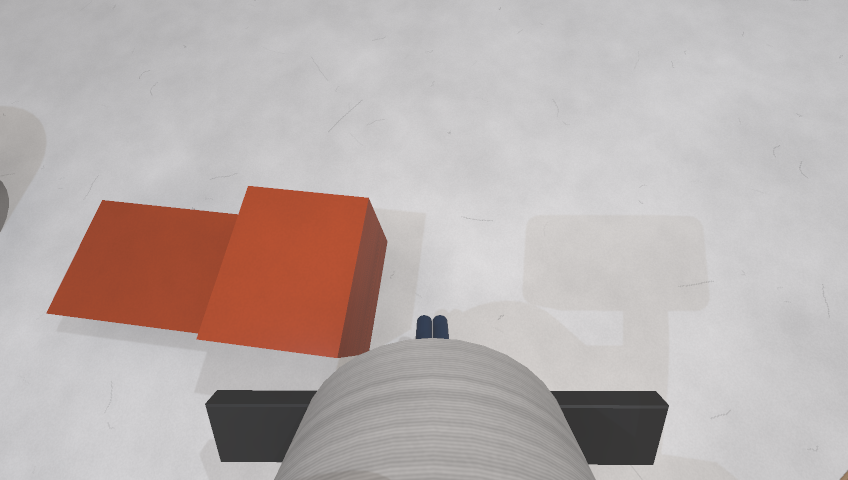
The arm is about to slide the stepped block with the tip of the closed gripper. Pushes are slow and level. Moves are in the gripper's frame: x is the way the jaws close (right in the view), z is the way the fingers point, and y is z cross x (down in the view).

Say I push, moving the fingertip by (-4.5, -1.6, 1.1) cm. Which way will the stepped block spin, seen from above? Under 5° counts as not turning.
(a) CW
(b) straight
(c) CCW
b
